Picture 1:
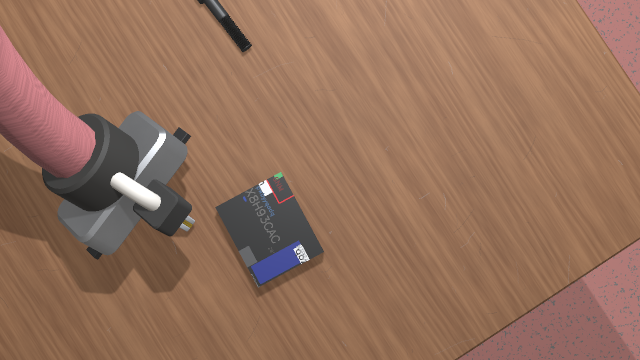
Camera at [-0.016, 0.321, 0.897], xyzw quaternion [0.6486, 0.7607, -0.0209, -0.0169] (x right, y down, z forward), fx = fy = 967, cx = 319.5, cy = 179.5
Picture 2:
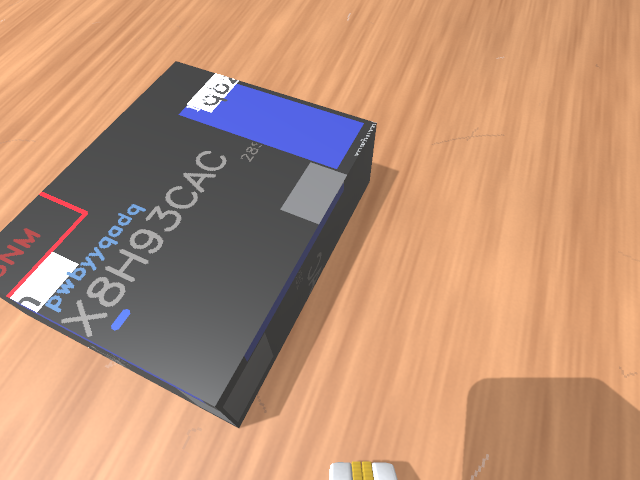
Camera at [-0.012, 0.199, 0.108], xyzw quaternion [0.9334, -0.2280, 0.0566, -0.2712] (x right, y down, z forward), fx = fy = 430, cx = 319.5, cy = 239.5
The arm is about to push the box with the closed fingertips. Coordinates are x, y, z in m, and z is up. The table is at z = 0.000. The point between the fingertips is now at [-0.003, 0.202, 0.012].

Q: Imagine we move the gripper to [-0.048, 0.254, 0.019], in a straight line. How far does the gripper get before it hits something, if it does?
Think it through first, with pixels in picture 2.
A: Path of the gripper's tip: [361, 471] to [61, 335]
Height above the table: 0.012 m to 0.019 m
After 0.024 m, a finger hits the box at [224, 414].
Answer: About 0.024 m

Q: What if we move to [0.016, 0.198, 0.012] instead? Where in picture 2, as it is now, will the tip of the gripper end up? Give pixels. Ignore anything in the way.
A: [449, 443]

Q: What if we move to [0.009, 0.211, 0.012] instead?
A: [385, 399]
